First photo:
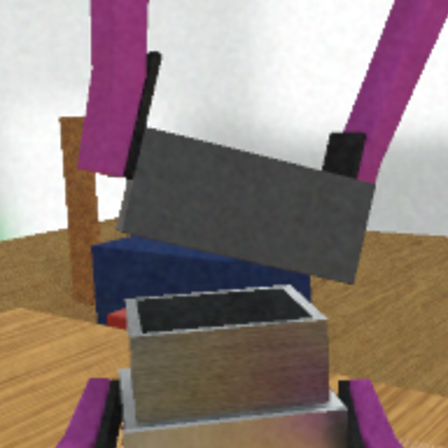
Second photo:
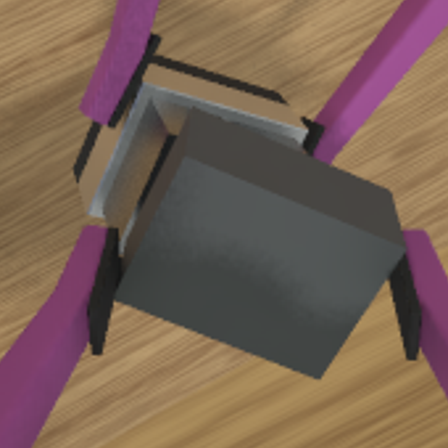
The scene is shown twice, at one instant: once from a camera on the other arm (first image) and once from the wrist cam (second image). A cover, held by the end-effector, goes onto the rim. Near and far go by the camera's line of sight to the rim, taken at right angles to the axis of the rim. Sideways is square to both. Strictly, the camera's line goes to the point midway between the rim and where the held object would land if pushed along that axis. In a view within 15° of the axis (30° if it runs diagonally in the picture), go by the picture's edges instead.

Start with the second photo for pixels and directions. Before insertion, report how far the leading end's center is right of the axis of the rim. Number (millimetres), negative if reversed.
7
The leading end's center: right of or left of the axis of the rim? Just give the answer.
right
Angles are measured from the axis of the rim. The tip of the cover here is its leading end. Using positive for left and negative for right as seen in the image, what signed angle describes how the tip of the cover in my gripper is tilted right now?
-17°
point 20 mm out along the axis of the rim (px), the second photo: (246, 259)
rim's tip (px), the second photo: (222, 213)
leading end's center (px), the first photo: (223, 255)
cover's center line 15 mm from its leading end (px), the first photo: (237, 194)
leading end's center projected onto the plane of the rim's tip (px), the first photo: (226, 318)
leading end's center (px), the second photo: (255, 214)
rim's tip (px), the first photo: (218, 308)
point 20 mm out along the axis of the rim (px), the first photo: (215, 231)
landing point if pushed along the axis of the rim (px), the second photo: (236, 180)
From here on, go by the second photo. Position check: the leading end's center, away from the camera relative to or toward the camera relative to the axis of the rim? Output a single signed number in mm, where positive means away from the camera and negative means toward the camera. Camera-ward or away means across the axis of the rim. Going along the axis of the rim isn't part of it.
-7
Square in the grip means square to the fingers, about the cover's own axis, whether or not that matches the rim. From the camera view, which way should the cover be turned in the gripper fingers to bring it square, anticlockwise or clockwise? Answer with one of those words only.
anticlockwise
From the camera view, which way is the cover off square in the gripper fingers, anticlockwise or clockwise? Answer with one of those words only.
clockwise
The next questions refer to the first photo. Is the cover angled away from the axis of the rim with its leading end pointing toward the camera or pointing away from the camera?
toward
